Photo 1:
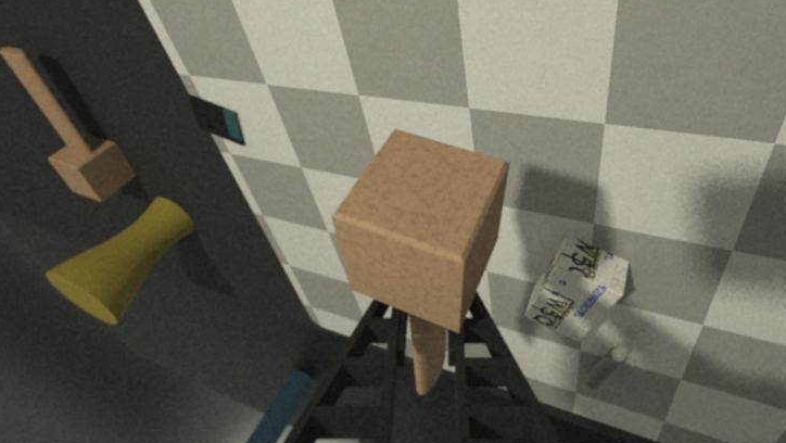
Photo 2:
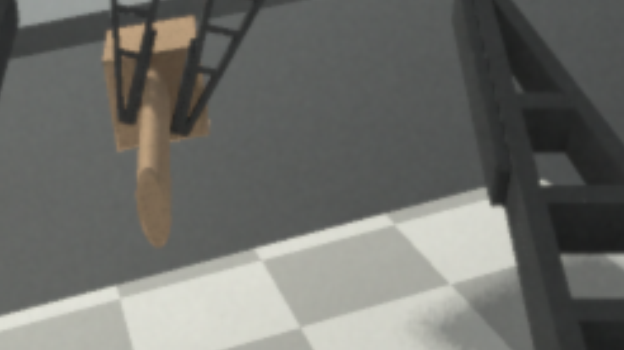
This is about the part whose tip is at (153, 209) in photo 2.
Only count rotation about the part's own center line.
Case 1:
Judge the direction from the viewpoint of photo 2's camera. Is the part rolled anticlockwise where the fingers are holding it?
yes

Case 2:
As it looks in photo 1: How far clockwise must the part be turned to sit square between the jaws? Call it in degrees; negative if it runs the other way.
-23

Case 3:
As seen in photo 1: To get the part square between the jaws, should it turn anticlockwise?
yes

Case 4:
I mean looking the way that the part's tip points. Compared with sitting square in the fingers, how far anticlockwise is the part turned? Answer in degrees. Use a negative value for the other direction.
-23
